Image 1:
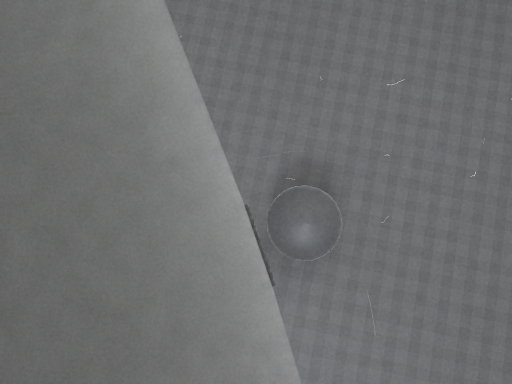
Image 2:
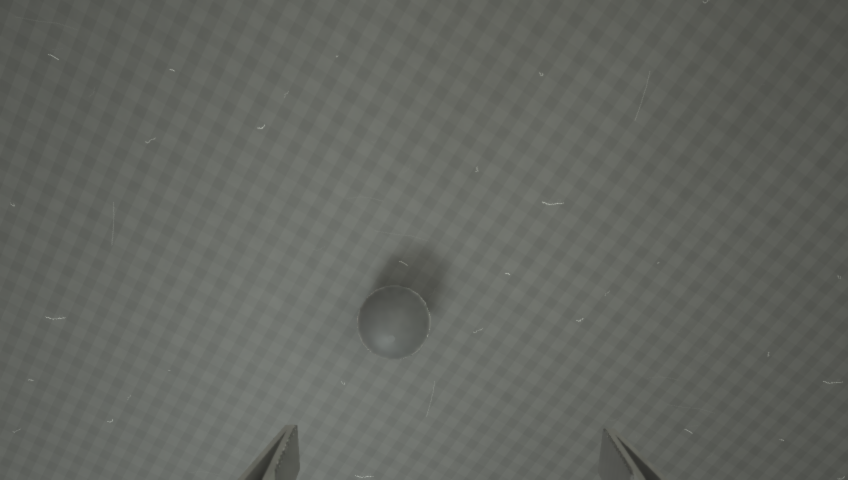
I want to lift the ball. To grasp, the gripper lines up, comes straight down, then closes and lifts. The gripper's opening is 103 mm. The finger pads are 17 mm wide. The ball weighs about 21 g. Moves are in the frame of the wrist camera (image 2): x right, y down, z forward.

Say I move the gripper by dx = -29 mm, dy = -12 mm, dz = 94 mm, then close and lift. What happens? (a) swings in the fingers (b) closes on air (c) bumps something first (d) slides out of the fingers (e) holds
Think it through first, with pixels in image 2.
Open fingertips: (296, 344) and (480, 346)
Their height above the table: 24 mm
Way in: clear.
The fingers overlap it by 17 mm from their tips.
Width at the pads: 37 mm
Once gripped, the pads press on it about 20° from head-on.
Weight: about 21 g
Center of mass: (394, 322), 12 mm horizontally from the middle of where it's gripped
The pads can hold that.
Answer: e

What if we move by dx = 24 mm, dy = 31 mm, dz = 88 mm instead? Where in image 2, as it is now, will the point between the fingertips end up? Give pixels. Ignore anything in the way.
(484, 428)
